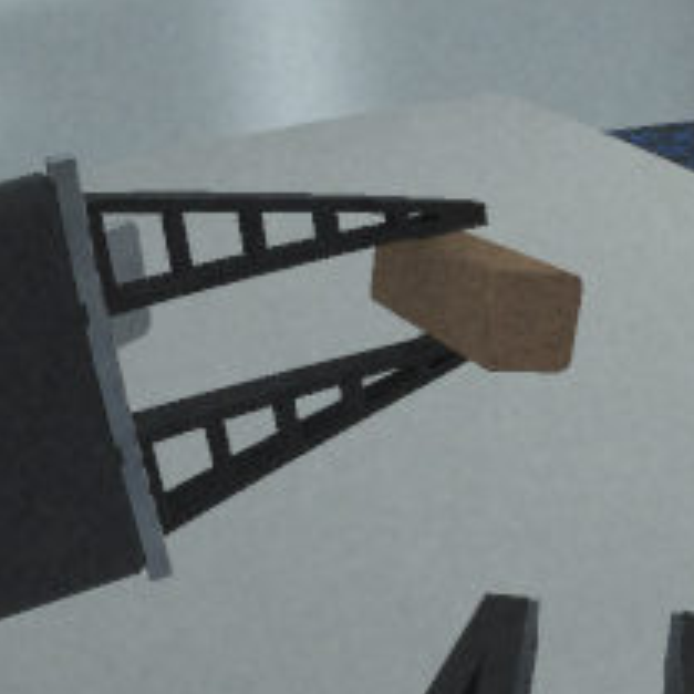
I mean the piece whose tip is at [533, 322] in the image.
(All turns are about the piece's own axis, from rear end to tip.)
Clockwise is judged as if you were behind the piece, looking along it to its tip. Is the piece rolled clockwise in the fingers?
no
